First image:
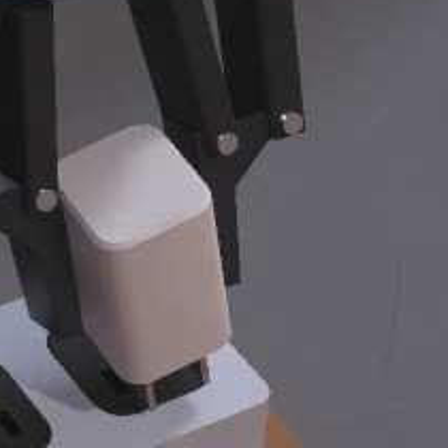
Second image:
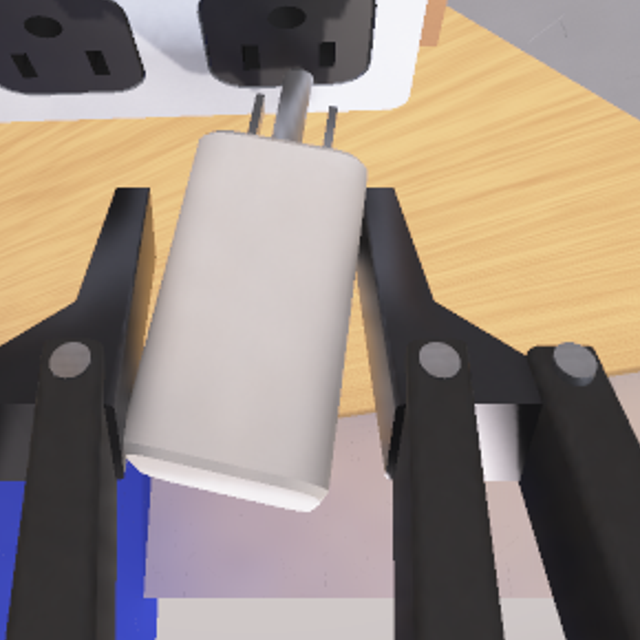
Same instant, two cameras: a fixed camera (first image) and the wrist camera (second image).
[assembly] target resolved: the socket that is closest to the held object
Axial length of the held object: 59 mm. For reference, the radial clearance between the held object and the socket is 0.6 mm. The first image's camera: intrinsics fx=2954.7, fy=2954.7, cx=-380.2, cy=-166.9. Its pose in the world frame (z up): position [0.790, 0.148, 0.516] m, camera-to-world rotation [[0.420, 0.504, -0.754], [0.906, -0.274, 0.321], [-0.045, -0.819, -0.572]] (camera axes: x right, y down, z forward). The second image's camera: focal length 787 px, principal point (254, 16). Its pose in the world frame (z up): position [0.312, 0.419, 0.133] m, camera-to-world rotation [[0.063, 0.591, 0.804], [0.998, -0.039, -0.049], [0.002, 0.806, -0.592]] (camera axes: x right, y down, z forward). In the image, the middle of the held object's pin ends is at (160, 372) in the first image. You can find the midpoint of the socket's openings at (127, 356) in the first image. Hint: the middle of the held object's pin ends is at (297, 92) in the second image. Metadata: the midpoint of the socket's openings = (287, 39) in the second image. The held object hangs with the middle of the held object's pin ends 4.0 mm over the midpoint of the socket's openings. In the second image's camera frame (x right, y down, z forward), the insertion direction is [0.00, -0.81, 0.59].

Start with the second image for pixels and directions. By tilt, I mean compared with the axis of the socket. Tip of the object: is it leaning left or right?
Right.

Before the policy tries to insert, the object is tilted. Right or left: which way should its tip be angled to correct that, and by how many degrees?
Left, 11.3 degrees

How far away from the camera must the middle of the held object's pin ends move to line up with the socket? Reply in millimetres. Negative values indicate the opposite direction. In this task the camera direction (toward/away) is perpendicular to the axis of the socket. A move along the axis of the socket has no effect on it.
-10.3

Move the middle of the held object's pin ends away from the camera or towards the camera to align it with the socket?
towards

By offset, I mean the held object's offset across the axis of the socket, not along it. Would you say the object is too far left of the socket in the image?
No

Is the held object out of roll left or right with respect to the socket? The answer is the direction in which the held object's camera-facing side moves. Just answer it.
right
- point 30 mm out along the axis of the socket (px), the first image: (135, 252)
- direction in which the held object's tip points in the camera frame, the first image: [0.22, 0.75, 0.62]
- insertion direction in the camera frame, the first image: [0.04, 0.82, 0.57]
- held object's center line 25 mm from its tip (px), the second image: (270, 233)
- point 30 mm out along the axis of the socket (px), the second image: (293, 215)
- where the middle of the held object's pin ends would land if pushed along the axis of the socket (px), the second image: (296, 72)
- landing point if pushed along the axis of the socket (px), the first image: (159, 385)

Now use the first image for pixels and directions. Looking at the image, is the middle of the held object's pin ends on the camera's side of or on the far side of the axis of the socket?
camera's side

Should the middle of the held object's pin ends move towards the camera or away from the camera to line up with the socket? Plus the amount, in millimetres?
7.6 mm away
